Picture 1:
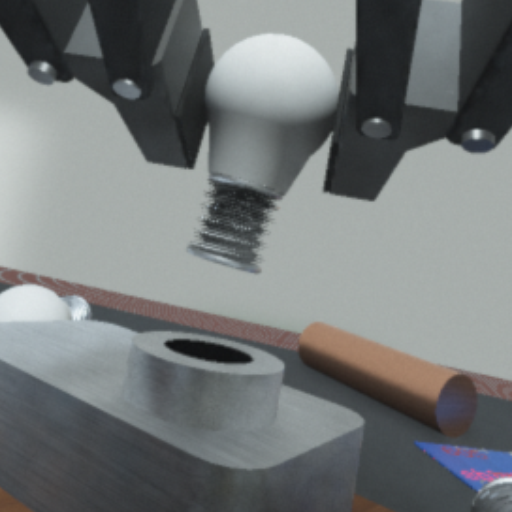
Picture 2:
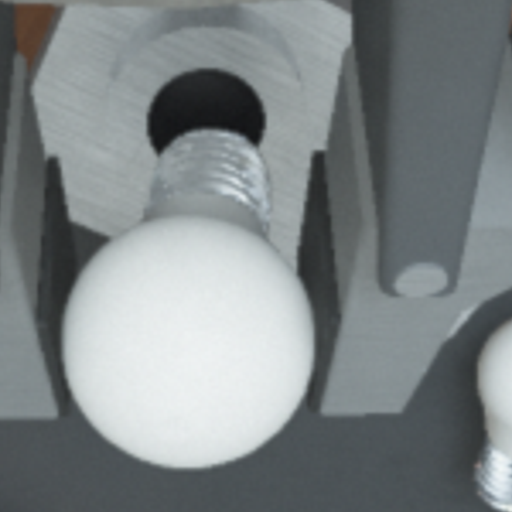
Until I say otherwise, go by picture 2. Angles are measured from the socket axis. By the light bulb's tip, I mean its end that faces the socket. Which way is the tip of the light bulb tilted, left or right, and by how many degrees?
Right, 6 degrees
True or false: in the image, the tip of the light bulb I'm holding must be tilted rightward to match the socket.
False
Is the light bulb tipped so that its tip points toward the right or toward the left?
Its tip points toward the right.
